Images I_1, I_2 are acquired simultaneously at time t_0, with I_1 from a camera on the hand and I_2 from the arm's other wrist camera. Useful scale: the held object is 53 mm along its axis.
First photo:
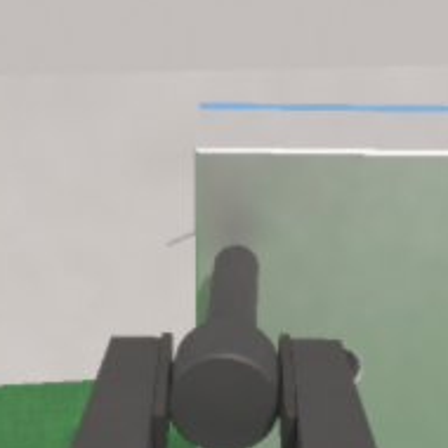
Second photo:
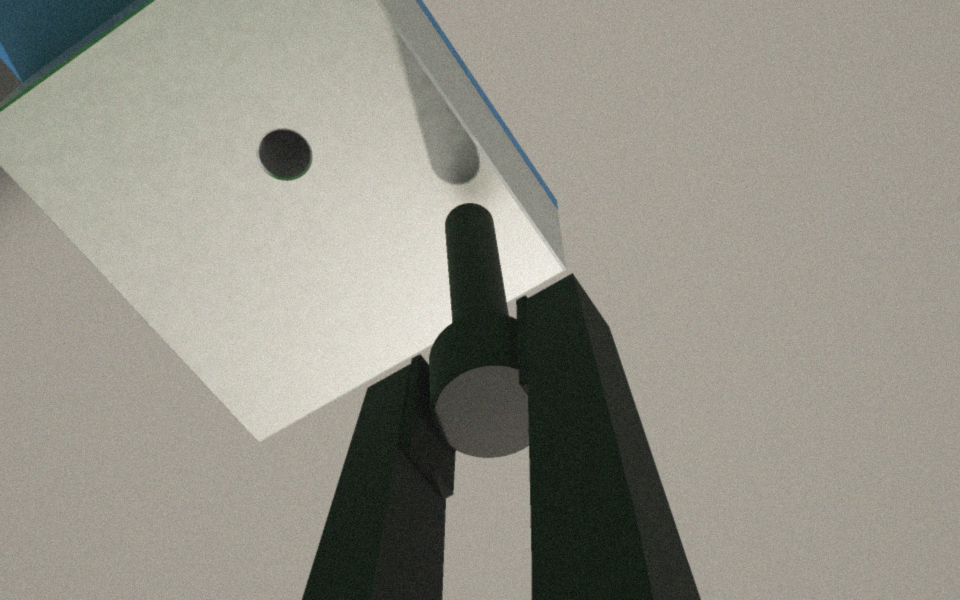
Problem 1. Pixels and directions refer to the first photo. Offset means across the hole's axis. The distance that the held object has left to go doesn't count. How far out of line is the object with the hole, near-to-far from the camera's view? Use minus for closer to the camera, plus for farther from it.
-28.5 mm
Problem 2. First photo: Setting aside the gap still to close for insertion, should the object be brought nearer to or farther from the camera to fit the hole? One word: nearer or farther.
farther
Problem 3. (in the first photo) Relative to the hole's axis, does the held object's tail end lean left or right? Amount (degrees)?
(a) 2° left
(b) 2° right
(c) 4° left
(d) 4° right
a
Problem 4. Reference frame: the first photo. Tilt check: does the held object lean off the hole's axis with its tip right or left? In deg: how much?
2° right
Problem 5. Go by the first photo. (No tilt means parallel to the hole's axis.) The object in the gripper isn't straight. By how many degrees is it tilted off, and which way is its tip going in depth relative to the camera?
3°, tip away from the camera
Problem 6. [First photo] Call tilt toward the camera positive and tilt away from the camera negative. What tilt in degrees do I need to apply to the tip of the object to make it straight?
+3°
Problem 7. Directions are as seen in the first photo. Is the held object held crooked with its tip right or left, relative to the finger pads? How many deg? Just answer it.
2° right
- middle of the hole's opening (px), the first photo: (338, 369)
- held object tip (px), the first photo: (236, 266)
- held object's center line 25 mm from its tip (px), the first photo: (231, 321)
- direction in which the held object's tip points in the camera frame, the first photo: [0.05, -0.40, 0.91]
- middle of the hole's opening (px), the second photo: (284, 154)
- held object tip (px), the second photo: (469, 225)
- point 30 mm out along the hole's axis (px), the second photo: (253, 231)
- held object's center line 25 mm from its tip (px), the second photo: (478, 300)
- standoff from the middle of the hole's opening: 7.1 mm
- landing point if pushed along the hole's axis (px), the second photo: (469, 207)
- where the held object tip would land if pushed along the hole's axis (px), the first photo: (236, 251)
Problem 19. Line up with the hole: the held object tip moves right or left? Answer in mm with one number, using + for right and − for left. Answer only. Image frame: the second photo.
-33.4
